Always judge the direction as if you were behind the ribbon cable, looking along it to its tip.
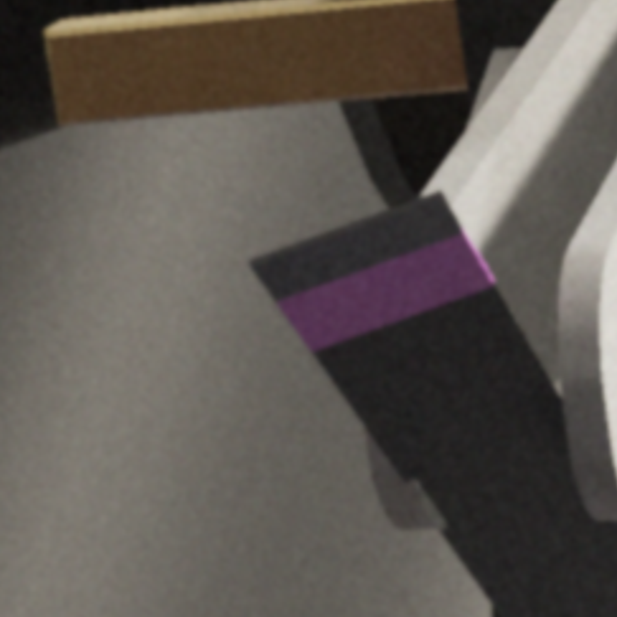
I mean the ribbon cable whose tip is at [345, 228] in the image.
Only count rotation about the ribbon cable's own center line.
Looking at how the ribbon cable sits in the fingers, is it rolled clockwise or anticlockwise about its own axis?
clockwise
